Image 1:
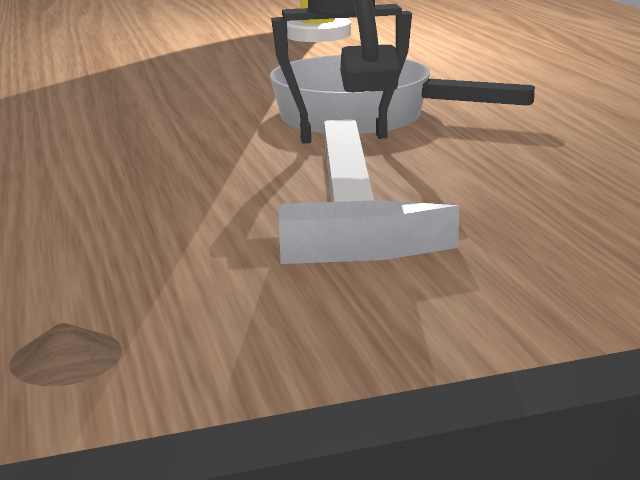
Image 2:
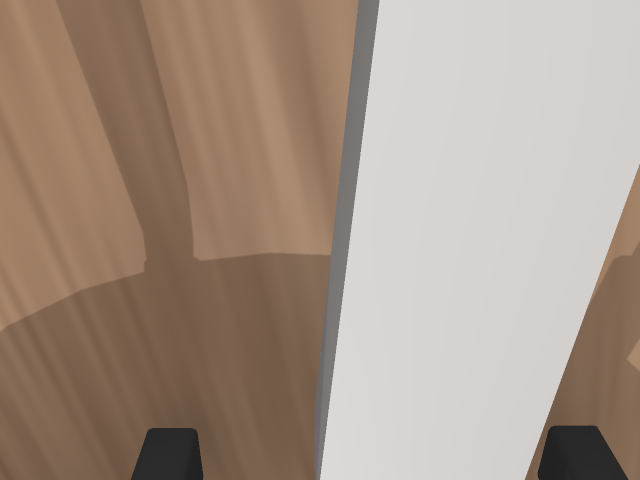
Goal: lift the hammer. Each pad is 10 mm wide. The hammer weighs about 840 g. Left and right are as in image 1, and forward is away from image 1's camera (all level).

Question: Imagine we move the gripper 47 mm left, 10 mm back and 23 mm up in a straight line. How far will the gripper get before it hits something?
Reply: About 24 mm
